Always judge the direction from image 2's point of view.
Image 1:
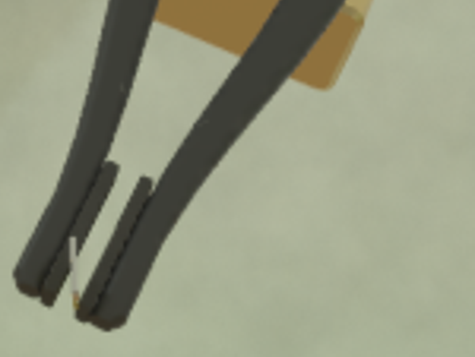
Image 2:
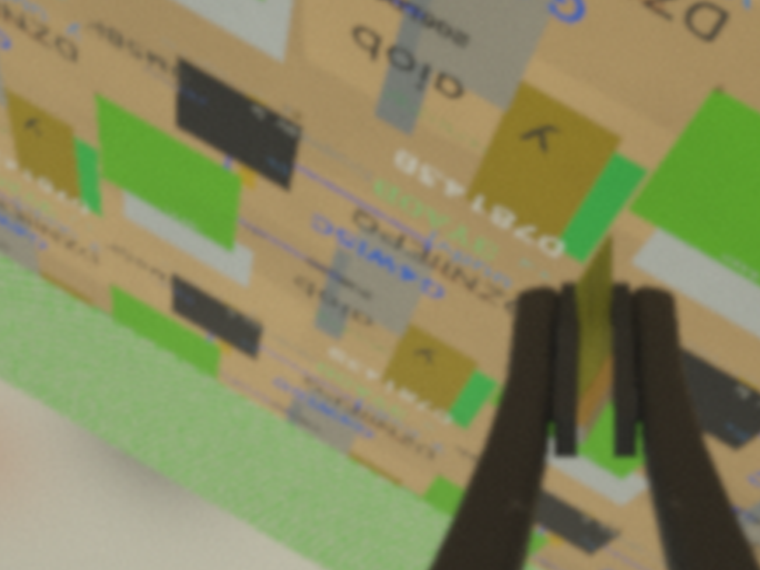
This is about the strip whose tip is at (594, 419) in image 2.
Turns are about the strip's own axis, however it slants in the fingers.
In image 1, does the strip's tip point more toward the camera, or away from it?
Toward
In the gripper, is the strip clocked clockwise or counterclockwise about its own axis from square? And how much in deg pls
27° clockwise
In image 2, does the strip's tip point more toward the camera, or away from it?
Away
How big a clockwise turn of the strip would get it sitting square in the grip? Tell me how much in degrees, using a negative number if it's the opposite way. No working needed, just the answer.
-27
